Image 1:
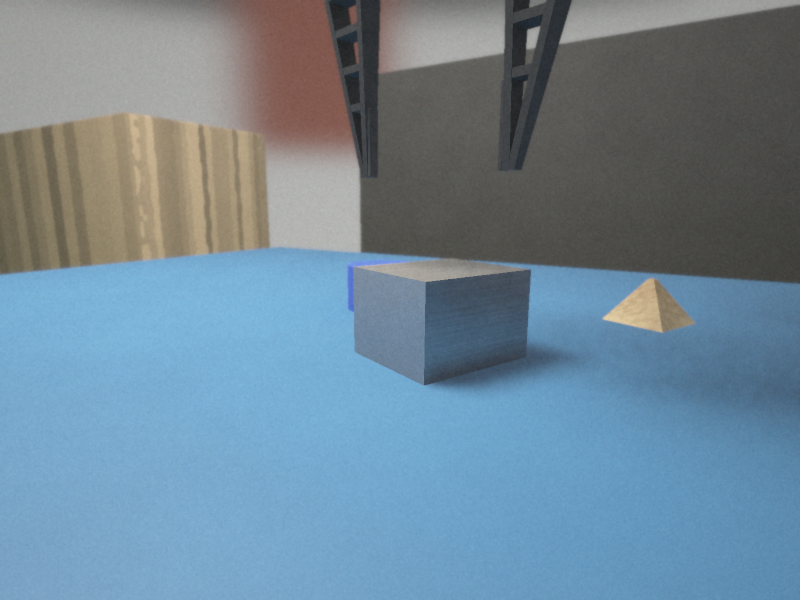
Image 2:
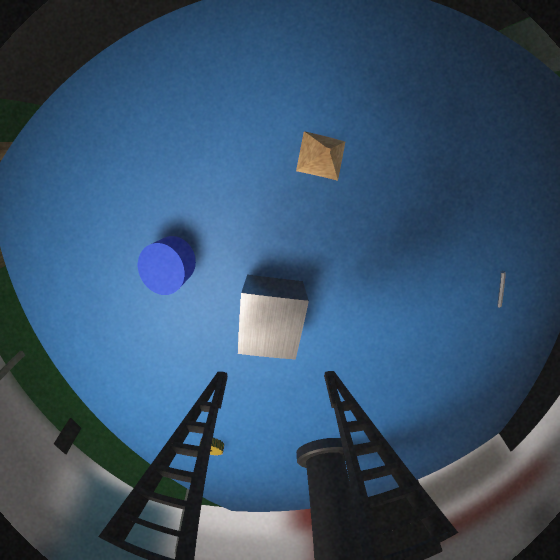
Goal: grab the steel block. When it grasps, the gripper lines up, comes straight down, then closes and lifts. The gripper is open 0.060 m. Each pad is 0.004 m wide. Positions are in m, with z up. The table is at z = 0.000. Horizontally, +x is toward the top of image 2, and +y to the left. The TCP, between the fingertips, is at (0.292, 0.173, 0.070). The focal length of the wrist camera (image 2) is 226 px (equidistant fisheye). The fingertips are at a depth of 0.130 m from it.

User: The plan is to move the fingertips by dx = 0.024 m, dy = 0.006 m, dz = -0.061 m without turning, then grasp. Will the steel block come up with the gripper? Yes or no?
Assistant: Yes
